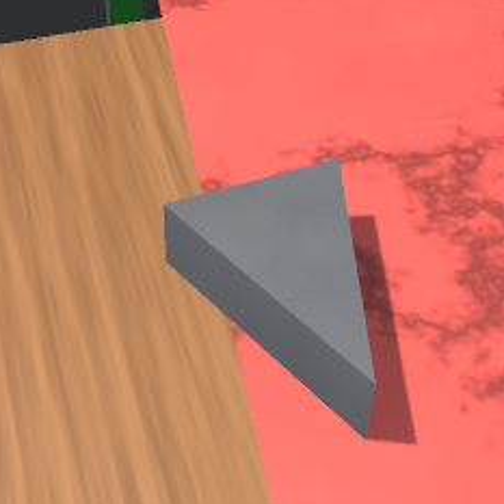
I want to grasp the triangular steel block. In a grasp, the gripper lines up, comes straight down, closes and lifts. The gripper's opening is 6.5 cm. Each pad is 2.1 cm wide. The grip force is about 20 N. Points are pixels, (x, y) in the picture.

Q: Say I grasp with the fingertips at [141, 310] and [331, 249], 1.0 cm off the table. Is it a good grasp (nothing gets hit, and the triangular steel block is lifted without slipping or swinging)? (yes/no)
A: no
